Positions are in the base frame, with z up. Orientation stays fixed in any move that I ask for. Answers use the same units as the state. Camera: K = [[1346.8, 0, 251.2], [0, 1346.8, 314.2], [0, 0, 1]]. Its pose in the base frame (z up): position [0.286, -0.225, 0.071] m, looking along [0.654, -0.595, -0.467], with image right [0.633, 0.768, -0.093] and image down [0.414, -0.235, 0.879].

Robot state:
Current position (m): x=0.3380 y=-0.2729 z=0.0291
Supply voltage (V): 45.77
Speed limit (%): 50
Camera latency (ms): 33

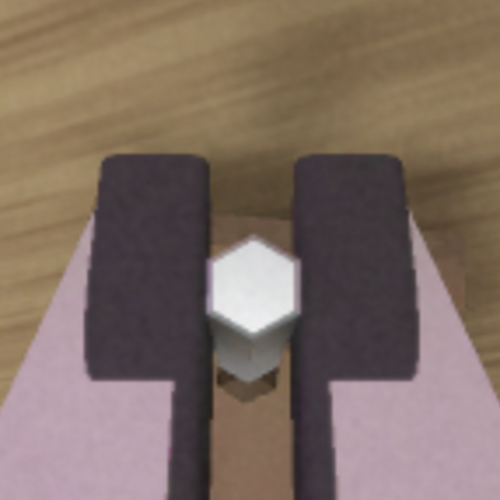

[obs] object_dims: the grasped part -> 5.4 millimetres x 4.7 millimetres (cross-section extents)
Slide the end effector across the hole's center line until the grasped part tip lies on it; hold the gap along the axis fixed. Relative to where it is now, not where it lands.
x=0.0000 y=0.0000 z=0.0006
